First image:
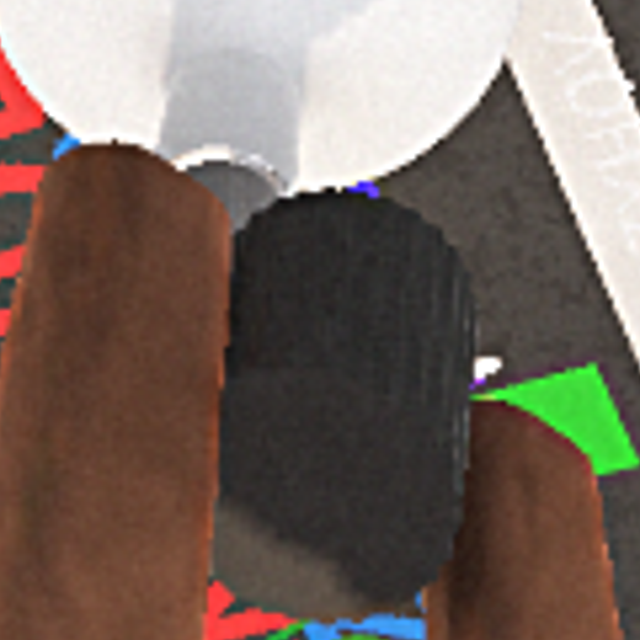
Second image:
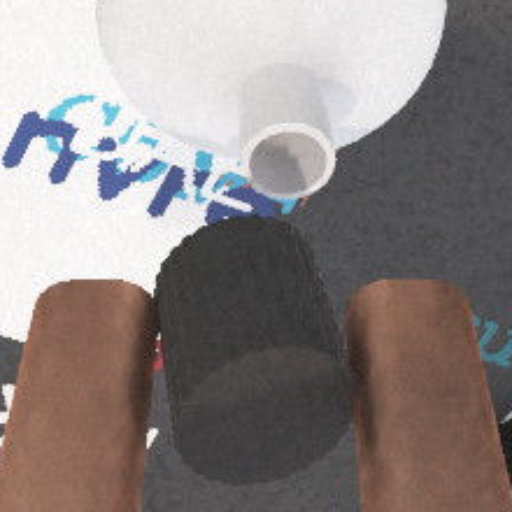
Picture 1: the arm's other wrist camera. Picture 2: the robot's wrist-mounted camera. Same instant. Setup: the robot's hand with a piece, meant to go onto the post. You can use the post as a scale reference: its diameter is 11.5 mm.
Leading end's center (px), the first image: (347, 303)
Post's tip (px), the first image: (219, 209)
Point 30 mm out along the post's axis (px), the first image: (170, 579)
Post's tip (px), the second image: (288, 163)
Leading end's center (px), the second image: (235, 279)
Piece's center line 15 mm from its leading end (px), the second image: (263, 398)
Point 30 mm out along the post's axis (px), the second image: (312, 390)
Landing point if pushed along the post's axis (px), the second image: (233, 214)
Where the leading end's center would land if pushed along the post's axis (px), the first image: (350, 201)
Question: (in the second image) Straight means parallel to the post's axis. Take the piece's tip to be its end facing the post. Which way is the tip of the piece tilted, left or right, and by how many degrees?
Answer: Left, 9 degrees
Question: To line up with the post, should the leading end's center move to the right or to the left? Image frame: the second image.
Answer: Right
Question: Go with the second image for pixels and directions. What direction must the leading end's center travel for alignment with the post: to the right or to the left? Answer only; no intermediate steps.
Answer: Right
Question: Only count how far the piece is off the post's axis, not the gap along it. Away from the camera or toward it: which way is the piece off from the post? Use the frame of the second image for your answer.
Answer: away
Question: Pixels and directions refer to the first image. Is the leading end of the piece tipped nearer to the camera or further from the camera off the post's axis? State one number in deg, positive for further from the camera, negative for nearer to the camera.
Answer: 6
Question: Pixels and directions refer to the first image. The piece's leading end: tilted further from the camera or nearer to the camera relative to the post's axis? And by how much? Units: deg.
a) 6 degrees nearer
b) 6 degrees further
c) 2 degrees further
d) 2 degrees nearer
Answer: b
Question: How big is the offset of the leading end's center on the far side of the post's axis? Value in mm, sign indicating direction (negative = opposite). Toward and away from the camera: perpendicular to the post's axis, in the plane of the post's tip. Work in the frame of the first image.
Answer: -1.9
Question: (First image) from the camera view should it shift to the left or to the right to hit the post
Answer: to the left
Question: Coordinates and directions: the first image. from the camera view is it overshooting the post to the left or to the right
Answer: to the right
